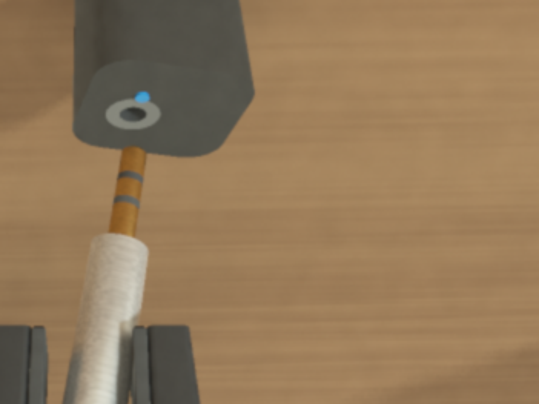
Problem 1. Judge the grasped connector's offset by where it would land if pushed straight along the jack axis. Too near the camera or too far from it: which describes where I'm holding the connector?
Too near the camera.

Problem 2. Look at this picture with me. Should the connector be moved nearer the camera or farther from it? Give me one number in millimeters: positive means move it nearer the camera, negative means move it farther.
-1.2 mm

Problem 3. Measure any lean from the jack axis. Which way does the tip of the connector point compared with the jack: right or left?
Right

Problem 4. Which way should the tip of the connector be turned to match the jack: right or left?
Left
